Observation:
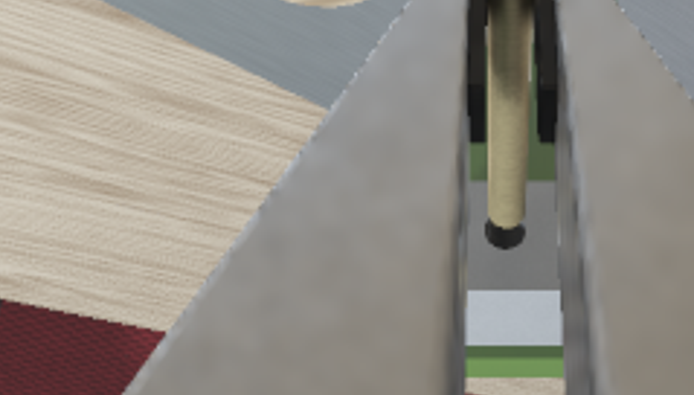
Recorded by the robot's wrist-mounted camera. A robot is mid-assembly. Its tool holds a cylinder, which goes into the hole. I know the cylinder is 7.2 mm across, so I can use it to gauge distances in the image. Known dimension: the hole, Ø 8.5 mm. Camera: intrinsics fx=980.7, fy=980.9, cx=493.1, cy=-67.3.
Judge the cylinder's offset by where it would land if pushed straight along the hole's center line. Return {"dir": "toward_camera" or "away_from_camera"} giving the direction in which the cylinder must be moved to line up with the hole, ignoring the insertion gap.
{"dir": "away_from_camera"}
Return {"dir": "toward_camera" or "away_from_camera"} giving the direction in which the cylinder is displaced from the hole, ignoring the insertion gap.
{"dir": "toward_camera"}
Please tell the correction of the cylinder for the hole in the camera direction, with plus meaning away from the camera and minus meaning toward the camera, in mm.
+3.3 mm
